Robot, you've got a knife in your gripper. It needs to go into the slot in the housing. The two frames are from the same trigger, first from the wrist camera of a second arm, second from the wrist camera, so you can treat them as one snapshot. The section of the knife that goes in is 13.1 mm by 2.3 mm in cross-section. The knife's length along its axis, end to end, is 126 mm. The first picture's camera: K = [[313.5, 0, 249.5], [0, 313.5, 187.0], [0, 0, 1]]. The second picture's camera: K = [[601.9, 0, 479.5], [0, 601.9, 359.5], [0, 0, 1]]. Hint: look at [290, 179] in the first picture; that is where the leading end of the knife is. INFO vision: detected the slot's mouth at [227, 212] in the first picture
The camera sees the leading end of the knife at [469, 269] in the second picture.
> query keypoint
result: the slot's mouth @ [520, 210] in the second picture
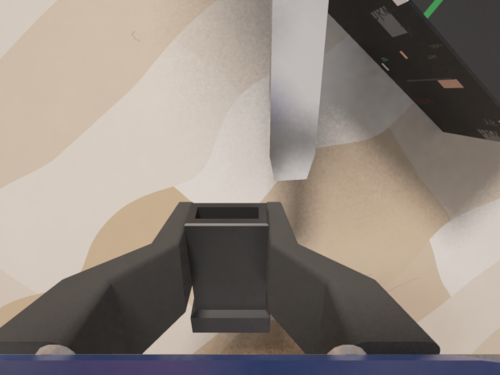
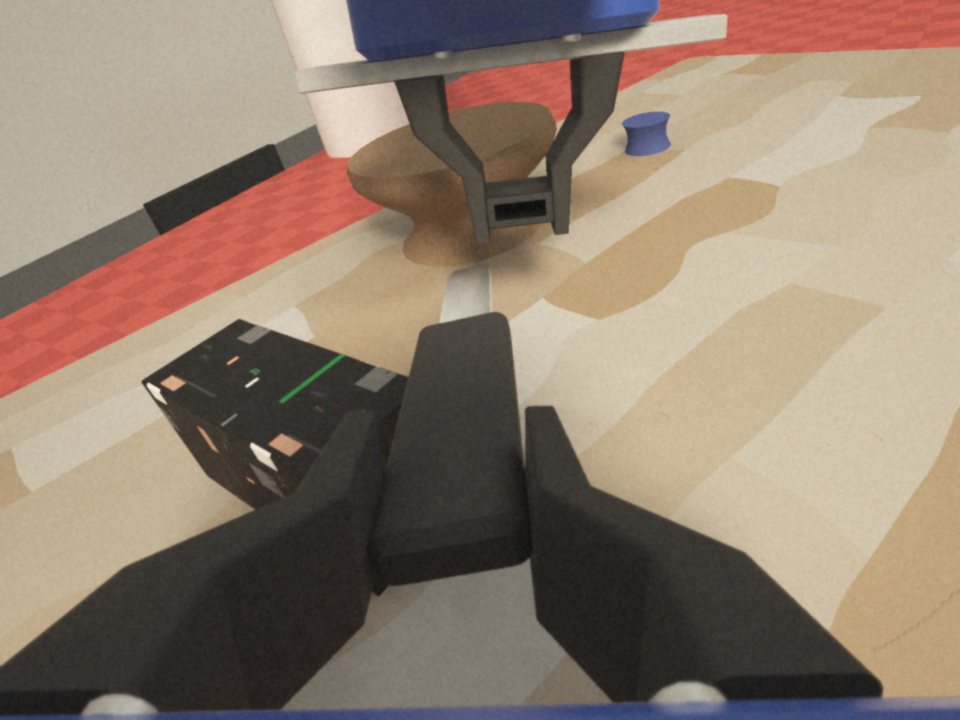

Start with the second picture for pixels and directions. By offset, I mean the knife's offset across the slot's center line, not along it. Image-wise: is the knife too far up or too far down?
Too far down
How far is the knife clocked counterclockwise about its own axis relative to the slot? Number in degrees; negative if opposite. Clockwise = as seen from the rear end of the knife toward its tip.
+6.6
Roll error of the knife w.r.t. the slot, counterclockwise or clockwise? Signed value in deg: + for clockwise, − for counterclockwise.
-6.6
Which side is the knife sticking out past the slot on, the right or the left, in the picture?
left
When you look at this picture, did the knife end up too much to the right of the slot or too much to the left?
left
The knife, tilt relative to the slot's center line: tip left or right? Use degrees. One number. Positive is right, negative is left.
-1.1
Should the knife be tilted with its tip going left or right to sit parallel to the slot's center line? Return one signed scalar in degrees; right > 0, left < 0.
+1.1
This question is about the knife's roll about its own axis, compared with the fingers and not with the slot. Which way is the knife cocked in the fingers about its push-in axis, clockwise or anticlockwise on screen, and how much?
anticlockwise, 11.4°
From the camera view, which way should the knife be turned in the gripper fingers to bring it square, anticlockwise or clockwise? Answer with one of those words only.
clockwise
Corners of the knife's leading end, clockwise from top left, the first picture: [273, 179], [305, 177], [306, 179], [274, 180]
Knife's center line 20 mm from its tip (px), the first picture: [293, 111]
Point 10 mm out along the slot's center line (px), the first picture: [225, 178]
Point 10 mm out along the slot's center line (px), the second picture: [521, 214]
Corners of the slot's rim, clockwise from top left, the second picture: [493, 204], [545, 198], [546, 215], [495, 221]
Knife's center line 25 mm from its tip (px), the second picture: [467, 296]
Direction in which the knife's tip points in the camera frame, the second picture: [0.01, -0.44, 0.90]
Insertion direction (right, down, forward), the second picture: [0.03, -0.36, 0.93]
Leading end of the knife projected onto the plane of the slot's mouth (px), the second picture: [469, 269]
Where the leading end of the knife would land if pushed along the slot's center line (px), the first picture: [290, 180]
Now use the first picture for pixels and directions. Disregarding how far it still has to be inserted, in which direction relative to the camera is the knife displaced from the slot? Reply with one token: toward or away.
away
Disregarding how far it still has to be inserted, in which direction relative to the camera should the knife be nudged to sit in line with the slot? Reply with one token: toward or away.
toward
